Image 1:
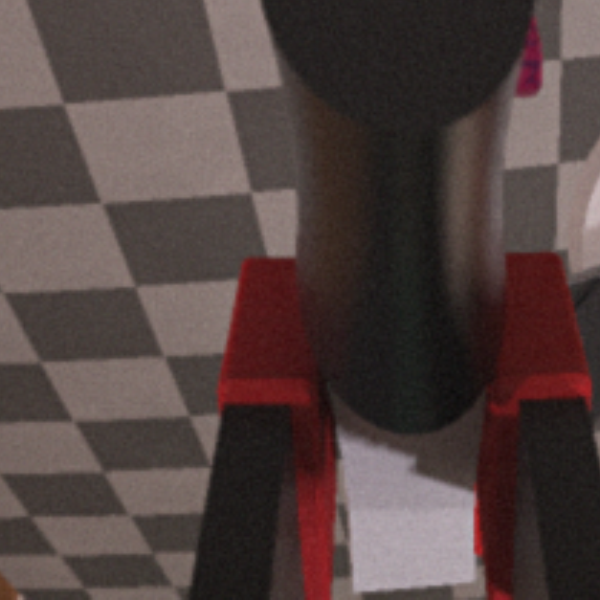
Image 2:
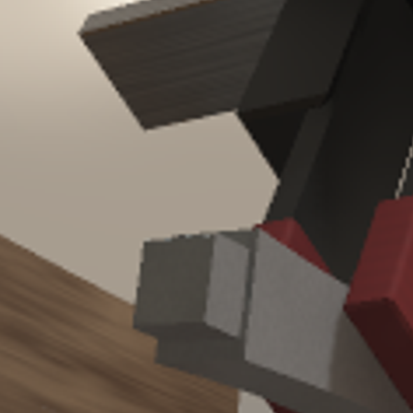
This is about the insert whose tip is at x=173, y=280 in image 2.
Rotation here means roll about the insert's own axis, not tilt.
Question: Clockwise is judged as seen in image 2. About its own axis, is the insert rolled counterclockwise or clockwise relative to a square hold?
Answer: Clockwise

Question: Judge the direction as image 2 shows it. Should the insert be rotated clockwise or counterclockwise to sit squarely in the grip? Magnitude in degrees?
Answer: Counterclockwise, 4°

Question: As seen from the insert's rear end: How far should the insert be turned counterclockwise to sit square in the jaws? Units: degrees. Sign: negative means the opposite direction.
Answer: -4
